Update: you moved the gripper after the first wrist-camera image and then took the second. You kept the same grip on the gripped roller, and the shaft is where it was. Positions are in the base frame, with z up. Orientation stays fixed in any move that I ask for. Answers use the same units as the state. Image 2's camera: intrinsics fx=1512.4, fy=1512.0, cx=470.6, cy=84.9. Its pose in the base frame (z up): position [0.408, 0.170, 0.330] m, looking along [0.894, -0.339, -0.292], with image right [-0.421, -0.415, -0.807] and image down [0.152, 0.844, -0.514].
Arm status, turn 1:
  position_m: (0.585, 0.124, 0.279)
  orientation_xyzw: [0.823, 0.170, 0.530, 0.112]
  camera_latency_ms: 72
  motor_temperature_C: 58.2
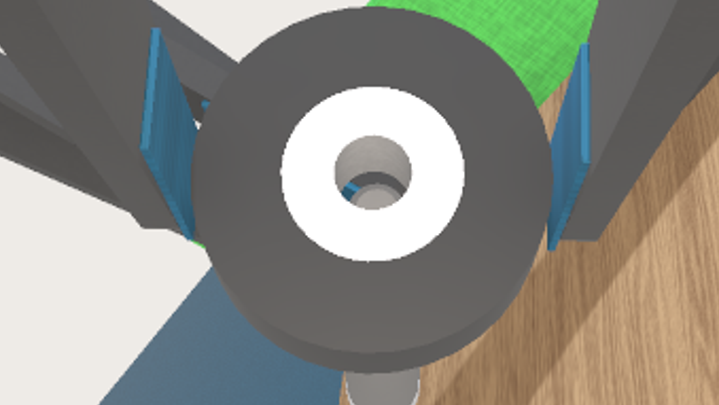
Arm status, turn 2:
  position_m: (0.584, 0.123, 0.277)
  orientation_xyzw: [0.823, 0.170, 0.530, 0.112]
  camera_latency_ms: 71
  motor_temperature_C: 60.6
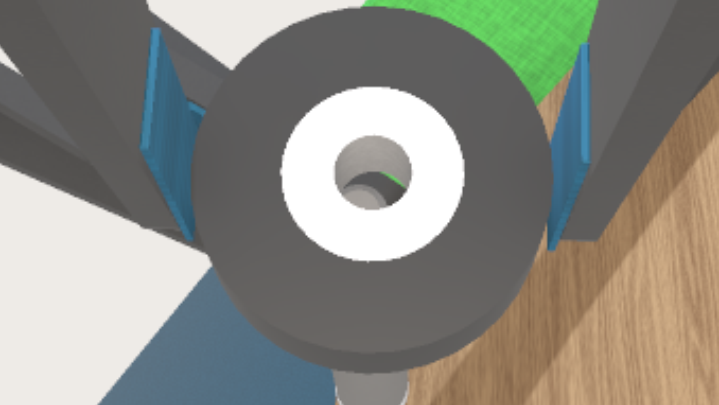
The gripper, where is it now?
(0.584, 0.123, 0.277)
